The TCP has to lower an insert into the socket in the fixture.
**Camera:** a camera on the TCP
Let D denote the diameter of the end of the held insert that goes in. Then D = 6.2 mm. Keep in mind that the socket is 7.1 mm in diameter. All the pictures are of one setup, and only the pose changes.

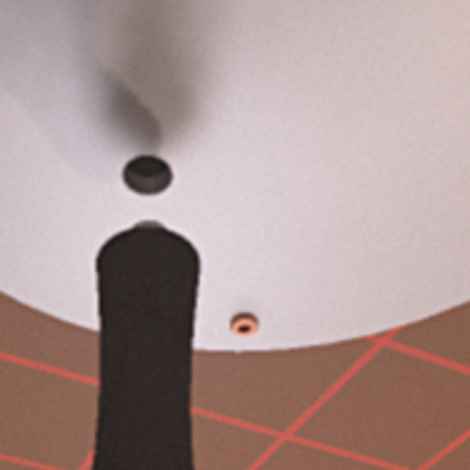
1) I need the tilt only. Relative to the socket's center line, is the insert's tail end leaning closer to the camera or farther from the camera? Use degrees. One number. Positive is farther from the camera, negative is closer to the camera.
0
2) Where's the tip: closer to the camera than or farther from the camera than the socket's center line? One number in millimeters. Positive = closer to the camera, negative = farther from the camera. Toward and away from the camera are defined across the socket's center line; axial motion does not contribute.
-2.0
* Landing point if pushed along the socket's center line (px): (150, 187)
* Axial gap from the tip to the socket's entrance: 9.4 mm

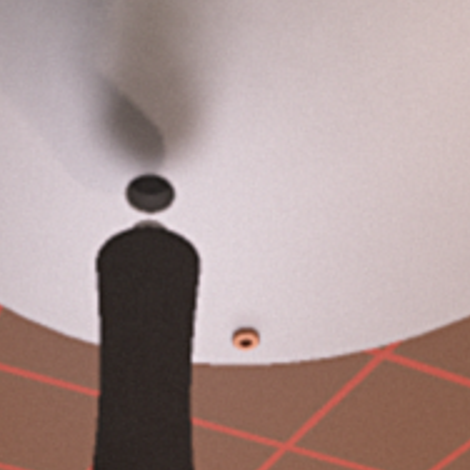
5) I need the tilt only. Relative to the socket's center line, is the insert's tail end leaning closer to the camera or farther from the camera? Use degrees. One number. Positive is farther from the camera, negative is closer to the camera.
0
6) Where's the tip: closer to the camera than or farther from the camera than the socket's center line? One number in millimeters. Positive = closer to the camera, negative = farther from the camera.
0.0
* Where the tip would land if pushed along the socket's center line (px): (150, 194)
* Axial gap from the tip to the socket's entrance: 7.9 mm

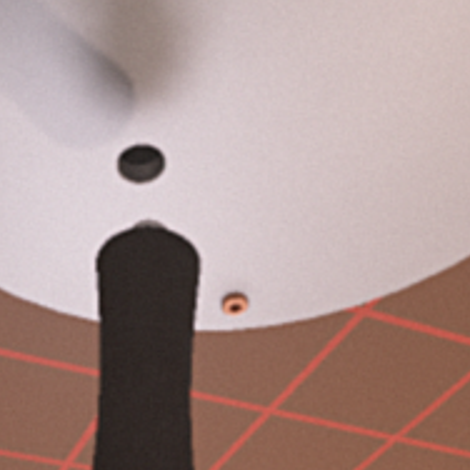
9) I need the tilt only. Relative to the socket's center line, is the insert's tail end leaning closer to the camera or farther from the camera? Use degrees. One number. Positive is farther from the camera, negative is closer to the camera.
-1
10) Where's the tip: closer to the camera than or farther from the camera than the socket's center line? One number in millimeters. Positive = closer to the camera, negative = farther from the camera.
-0.2
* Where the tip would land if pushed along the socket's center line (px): (142, 165)
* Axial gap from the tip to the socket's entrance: 13.6 mm

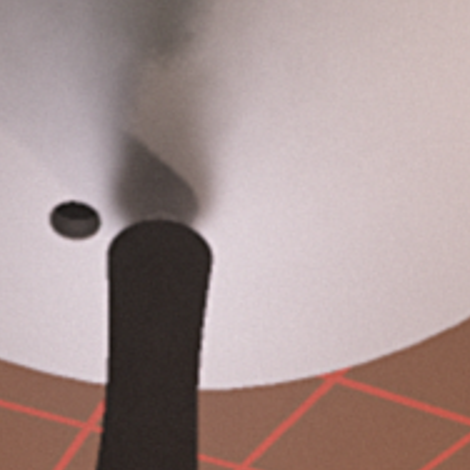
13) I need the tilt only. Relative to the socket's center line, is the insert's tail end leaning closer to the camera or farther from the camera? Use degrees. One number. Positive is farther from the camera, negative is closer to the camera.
1
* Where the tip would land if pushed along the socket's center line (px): (161, 226)
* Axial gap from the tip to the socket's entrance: 0.2 mm

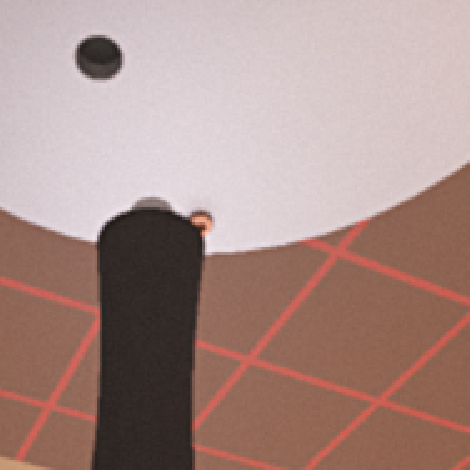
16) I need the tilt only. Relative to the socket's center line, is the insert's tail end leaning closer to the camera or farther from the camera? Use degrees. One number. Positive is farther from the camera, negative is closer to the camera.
7
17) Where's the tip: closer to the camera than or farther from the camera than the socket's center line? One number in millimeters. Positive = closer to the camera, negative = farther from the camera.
-1.0
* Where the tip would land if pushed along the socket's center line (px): (155, 68)
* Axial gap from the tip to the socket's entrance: 30.6 mm

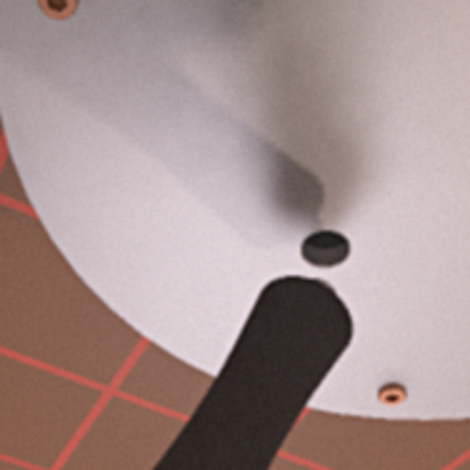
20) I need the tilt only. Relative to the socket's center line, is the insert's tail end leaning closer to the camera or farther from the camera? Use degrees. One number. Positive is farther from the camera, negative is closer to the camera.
-8
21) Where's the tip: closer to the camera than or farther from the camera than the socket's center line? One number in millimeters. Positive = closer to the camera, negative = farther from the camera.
-1.0
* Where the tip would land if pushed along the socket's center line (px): (320, 255)
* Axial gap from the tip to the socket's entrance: 7.8 mm
